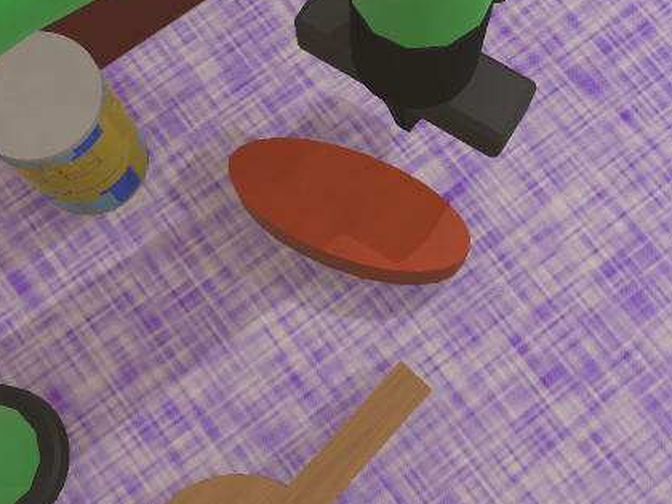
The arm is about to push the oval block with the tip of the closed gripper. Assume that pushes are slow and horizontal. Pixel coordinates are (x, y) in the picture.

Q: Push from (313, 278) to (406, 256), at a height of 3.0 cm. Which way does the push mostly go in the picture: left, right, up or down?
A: right

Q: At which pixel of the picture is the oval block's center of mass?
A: (348, 212)

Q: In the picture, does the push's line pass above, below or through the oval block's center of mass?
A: Below it

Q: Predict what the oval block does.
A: It slides, and turns counterclockwise by about 15° (seen from above).
